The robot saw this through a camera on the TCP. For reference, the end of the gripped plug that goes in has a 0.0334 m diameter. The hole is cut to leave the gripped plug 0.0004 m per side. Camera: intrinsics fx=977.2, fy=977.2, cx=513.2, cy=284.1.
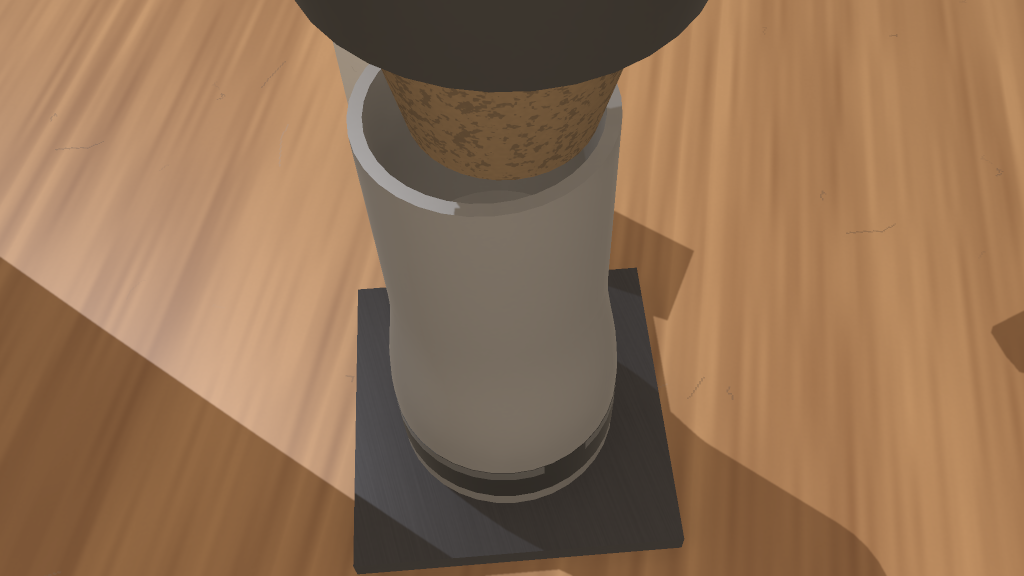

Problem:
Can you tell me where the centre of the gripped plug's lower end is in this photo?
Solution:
[502, 102]
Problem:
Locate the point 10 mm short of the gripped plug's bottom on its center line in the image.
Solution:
[502, 44]
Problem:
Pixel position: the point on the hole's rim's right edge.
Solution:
[606, 99]
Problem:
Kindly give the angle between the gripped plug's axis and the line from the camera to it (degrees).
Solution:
43
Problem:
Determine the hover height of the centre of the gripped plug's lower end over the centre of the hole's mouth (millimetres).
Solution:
8
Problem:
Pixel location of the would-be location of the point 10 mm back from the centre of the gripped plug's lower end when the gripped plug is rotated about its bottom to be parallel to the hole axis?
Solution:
[499, 43]
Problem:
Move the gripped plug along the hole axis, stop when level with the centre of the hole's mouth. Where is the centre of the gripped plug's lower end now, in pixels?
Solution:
[504, 144]
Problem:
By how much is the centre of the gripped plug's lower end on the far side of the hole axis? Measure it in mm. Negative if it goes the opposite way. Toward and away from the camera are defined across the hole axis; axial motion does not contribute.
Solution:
-7
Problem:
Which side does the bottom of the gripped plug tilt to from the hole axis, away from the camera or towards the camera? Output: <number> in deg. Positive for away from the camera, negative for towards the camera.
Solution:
1
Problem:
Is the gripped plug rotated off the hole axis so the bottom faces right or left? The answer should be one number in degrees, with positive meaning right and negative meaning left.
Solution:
-2
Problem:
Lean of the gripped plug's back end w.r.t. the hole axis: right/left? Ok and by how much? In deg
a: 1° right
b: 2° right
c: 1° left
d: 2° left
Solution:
b
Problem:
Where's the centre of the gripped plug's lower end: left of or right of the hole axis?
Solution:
right
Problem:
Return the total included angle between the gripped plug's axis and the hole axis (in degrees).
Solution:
3
